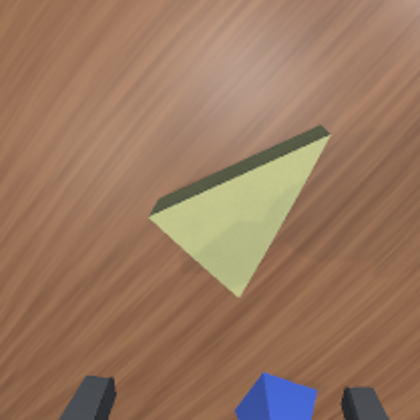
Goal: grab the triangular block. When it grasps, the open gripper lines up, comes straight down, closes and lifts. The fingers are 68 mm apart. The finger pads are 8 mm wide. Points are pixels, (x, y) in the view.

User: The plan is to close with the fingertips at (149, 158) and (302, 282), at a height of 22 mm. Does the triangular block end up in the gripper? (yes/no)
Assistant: no
